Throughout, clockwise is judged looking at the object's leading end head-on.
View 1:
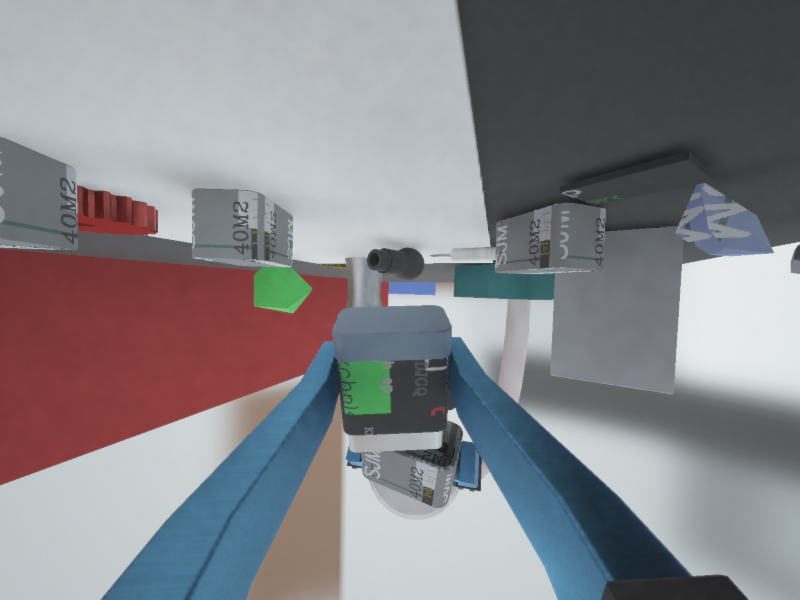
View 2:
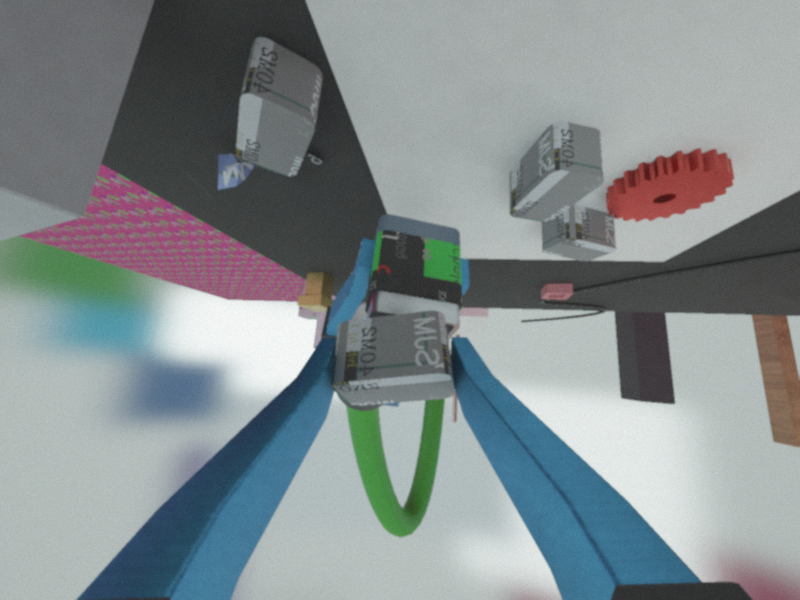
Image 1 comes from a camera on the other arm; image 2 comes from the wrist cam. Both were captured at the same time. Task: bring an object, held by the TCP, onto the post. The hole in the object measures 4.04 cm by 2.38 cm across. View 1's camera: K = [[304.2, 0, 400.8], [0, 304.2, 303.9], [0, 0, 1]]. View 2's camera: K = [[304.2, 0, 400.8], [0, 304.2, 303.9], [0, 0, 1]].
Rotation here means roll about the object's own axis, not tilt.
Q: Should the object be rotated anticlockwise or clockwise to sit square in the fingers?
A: Anticlockwise
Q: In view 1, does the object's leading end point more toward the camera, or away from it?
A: Toward
